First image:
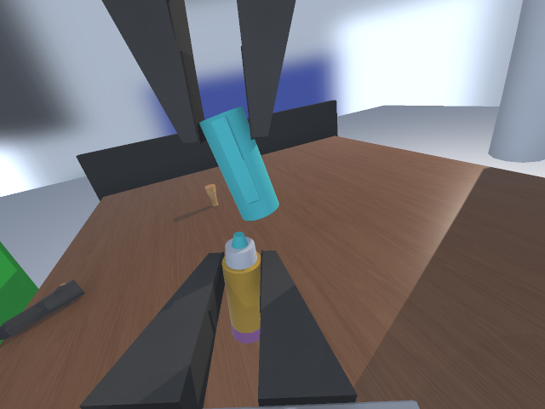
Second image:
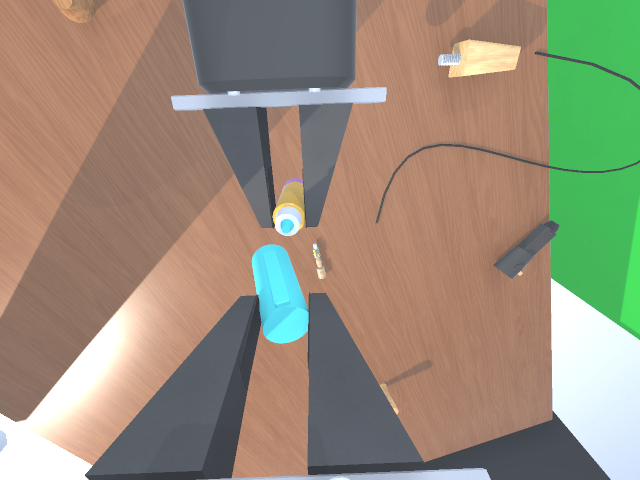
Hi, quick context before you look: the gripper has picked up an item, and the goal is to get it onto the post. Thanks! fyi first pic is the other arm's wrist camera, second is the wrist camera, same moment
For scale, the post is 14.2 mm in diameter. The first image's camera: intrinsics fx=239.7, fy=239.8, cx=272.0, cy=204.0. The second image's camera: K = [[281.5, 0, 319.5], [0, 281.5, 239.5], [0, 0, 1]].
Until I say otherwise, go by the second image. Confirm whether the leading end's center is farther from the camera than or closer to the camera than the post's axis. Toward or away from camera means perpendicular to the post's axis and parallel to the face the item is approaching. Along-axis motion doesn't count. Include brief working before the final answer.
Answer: The second image: leading end at (270, 259), post at (285, 229)
The first image: leading end at (260, 210), post at (238, 234)
Let g be the gap along the axis, d the offset away from the second image's camera, and s the offset to the right in the second image
s ≈ -3.2 mm
In the second image it looks 17.1 mm out along the axis: 0.47 g + 0.88 d + 0.02 s = 17.1
In the first image it looks 9.8 mm out along the axis: 0.85 g + 0.45 d + 0.26 s = 9.8
Solving: g = 3.0 mm, d = 17.9 mm
Final answer: farther
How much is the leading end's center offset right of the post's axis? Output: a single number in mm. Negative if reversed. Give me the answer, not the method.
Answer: -3.2
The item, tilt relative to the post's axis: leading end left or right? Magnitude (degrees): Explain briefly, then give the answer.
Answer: Leading end at (270, 259)
30 mm back along its center line: (280, 298)
If it were straight, that would be at (258, 298)
The difference has a component of 21.2 px right
At about 2.35 px/mm, that's 21.2 / 2.35 = 9.0 mm
Its tail end leans asin(9.0 / 30) = 17° that way, so its leading end points left
Final answer: left, 17°
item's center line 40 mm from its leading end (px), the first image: (226, 129)
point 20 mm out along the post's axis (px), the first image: (233, 190)
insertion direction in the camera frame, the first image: [0.04, 0.90, 0.43]
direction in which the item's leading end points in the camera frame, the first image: [0.34, 0.87, 0.37]
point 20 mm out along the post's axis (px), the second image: (280, 250)
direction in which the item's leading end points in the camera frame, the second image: [-0.29, -0.49, 0.82]
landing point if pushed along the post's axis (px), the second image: (271, 256)
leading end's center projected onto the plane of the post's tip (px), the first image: (261, 216)
